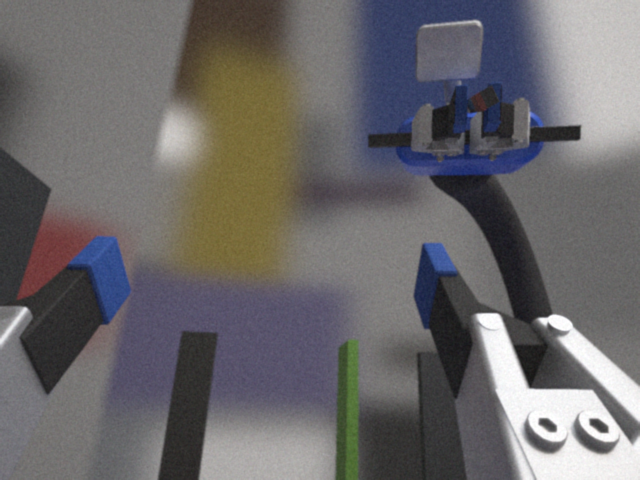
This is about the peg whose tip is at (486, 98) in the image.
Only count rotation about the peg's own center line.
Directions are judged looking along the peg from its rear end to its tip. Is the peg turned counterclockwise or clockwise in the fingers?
Clockwise

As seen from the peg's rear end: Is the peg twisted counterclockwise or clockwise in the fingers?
Clockwise

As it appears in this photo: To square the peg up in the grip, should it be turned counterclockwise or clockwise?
Clockwise
